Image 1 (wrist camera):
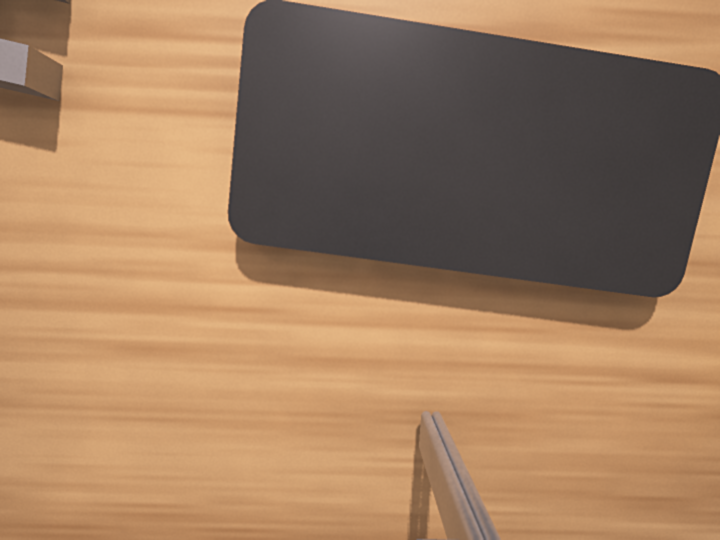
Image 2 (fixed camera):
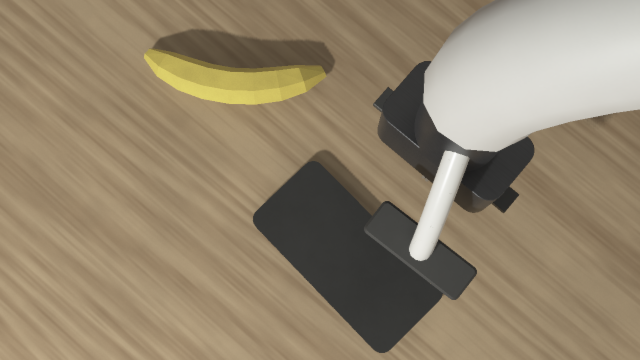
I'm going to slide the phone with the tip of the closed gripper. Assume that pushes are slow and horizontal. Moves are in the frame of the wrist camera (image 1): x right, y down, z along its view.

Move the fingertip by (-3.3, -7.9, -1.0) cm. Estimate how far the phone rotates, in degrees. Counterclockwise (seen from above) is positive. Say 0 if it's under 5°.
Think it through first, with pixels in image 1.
The push goes from (429, 429) to (327, 188).
In image 1, it goes mostly up.
The center of mass is at (471, 161).
The push's line passes left of the center of mass.
Pushing up, left of the center of mass, turns it clockwise.
Answer: -19
